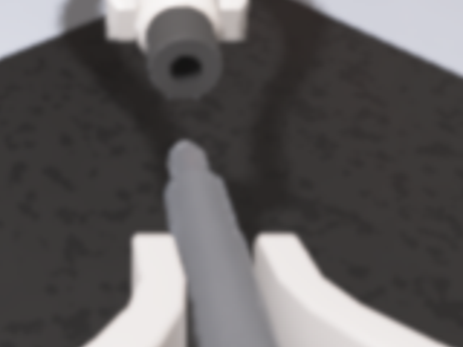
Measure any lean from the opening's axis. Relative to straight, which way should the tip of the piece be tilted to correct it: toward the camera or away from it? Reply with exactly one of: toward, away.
toward

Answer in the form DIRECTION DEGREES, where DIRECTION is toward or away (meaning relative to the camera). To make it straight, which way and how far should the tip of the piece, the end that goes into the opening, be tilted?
toward 2

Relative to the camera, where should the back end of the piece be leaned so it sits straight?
Away from the camera

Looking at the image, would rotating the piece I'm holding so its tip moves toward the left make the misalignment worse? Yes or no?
Yes

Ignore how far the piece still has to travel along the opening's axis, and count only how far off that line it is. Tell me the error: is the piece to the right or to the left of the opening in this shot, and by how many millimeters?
To the left, 3 millimeters

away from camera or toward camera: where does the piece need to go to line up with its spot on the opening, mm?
away from camera, 2 mm
